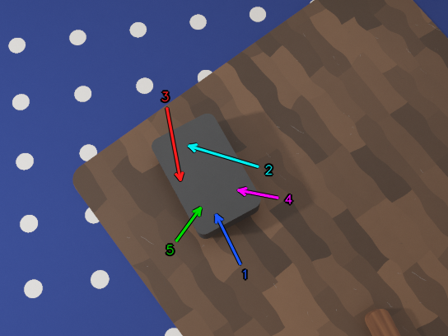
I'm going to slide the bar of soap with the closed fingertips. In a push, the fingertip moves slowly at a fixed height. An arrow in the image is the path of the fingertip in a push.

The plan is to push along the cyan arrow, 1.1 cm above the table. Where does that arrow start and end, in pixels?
From (257, 166) to (189, 146)

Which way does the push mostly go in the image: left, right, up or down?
left

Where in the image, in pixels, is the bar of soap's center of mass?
(206, 176)

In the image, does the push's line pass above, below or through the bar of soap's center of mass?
Above it

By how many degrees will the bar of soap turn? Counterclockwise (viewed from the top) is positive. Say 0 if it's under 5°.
31
